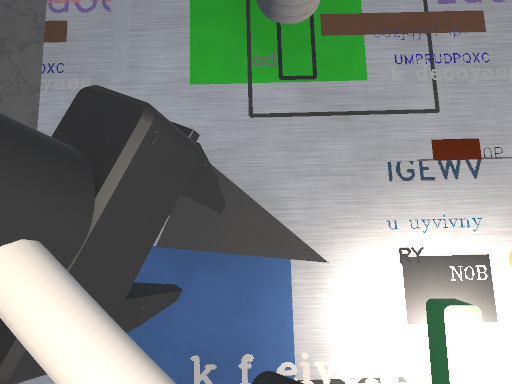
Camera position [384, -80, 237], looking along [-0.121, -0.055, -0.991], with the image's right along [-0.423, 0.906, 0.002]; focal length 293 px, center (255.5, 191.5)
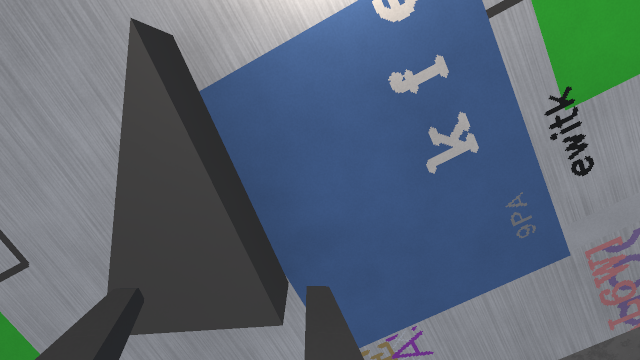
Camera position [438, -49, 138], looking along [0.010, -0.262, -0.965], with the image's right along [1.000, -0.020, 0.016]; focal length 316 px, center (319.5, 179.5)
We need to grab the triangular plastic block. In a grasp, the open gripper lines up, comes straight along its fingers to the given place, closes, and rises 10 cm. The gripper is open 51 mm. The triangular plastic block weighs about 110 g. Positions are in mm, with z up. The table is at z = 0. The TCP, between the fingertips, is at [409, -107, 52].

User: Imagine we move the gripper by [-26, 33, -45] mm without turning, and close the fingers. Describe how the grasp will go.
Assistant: It's held firmly, and lifts cleanly.
